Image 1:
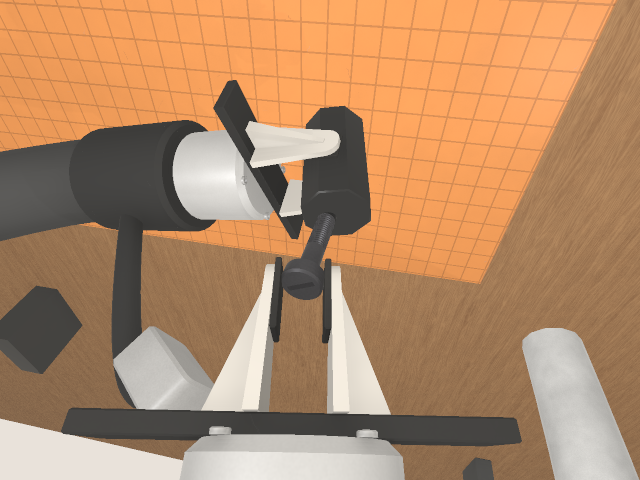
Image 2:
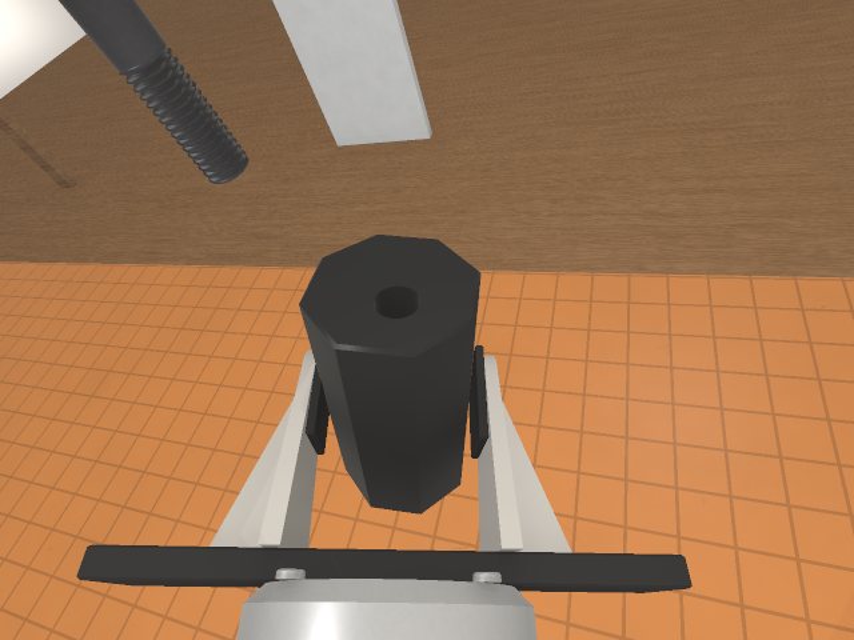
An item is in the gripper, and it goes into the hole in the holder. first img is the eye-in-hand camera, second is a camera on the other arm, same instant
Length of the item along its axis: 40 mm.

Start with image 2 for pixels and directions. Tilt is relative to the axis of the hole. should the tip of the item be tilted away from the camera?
no
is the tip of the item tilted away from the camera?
yes
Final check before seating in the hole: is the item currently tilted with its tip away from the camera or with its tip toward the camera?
It is tilted with its tip 4° away from the camera.
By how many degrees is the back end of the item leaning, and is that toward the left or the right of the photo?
18°, toward the left.
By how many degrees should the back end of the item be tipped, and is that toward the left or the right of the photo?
18°, toward the right.
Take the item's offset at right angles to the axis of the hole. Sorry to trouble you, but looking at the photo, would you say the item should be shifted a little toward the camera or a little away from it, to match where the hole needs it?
toward
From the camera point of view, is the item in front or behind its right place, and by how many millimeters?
Behind, 13.8 mm
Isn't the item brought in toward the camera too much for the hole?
No
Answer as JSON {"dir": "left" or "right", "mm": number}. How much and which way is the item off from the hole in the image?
{"dir": "left", "mm": 25.1}
